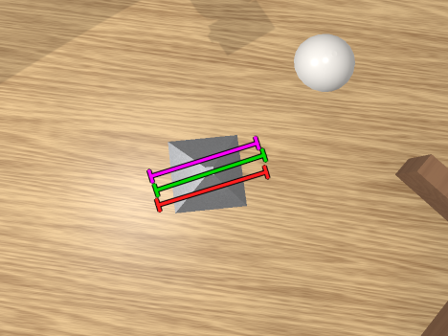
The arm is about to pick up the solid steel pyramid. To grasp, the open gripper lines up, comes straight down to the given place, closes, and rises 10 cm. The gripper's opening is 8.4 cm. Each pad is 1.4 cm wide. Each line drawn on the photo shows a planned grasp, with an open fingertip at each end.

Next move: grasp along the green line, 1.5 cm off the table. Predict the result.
It slips out of the fingers as they lift.
